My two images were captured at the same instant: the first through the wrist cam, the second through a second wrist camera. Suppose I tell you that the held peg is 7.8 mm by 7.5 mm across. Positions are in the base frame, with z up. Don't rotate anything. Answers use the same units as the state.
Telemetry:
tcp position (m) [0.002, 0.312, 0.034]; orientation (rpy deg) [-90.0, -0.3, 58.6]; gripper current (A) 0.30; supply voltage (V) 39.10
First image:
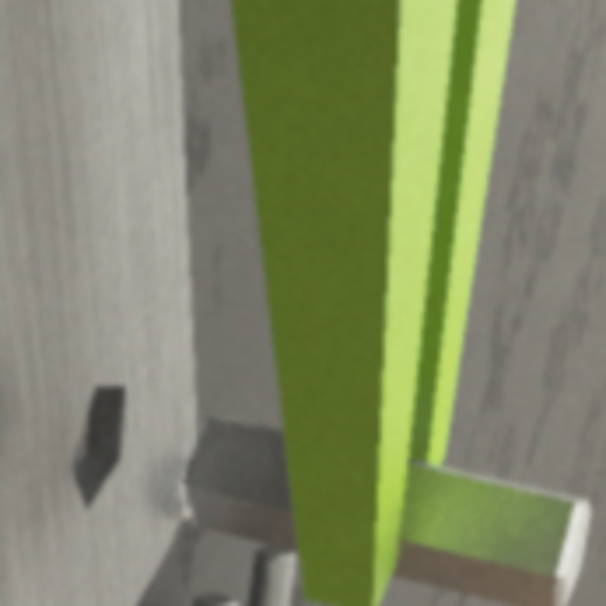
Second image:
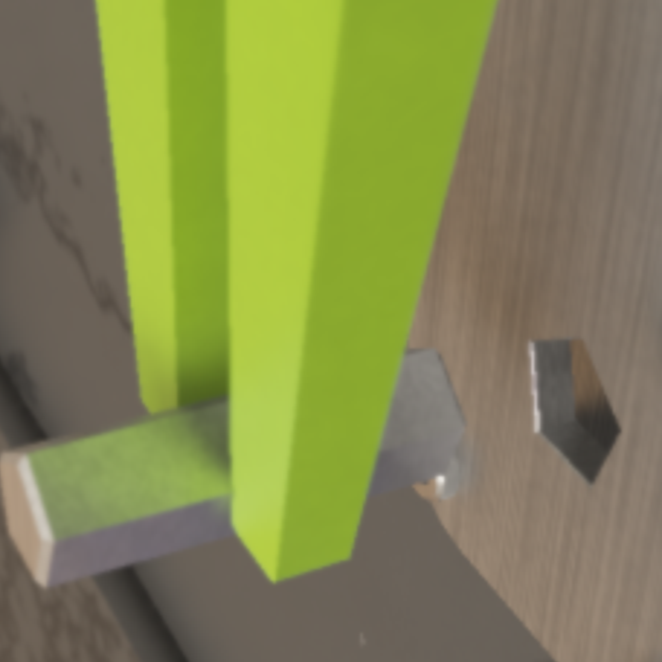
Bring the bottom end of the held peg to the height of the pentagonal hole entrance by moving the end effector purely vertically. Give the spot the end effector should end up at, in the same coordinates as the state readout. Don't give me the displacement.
[0.002, 0.312, 0.026]
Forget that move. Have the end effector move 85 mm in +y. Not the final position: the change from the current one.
[0.000, 0.085, 0.000]
